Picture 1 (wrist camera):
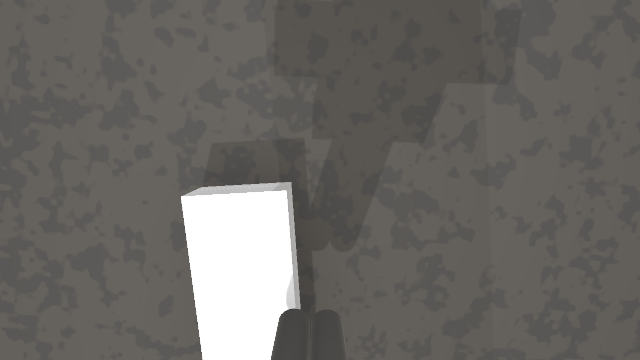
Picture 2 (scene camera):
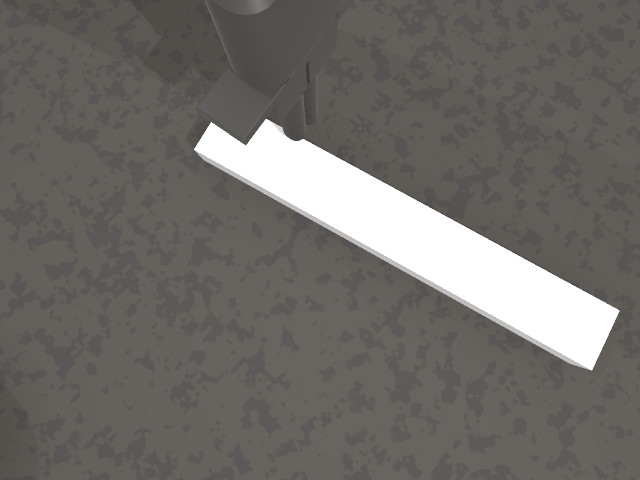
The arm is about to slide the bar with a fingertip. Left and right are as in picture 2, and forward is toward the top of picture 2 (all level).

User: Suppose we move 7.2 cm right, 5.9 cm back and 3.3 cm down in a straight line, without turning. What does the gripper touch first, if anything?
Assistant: The bar
